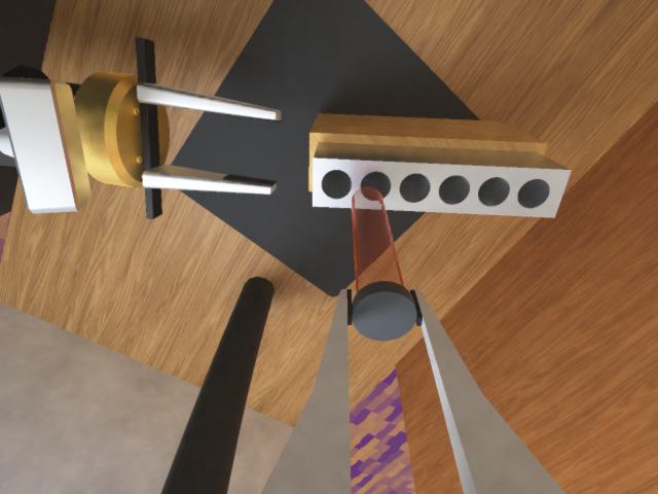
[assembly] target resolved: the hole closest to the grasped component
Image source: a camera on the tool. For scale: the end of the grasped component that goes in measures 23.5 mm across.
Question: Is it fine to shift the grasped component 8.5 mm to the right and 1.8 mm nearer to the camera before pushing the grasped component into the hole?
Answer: Not yet. Swing the grasped component's rear end 2.4° nearer to the camera, pivoting on its tip. Then make that move, and guide it straight in.
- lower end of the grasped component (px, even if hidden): (367, 201)
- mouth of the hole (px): (375, 186)
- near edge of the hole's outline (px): (372, 171)
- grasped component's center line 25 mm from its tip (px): (369, 215)
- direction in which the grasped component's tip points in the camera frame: [0.03, -0.50, 0.87]
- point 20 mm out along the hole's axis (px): (377, 195)
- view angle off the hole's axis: 19.1°
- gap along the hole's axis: 23.5 mm
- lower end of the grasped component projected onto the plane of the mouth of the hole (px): (365, 190)
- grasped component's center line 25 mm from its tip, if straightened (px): (369, 214)
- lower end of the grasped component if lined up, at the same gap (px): (377, 196)
